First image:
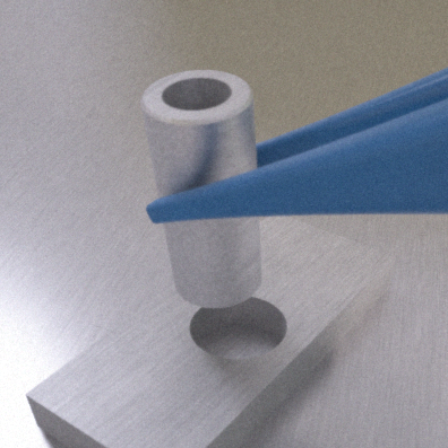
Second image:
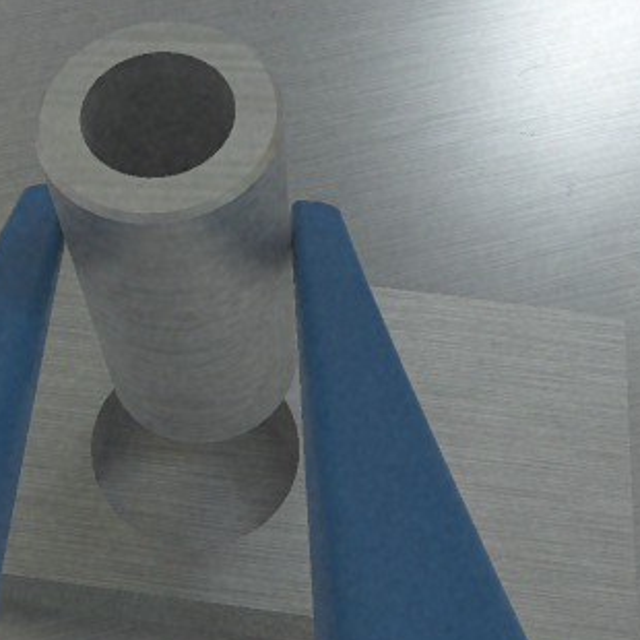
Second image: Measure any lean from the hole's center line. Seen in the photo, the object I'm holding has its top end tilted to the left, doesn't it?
Yes
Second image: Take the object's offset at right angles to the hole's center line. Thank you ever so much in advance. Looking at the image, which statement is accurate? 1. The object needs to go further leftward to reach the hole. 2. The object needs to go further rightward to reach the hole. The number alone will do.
1
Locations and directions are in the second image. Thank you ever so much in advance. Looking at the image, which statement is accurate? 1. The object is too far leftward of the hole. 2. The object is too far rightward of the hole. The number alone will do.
2
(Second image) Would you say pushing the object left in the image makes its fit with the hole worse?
No
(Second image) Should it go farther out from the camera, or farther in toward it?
Farther in toward the camera, 7.3 mm.
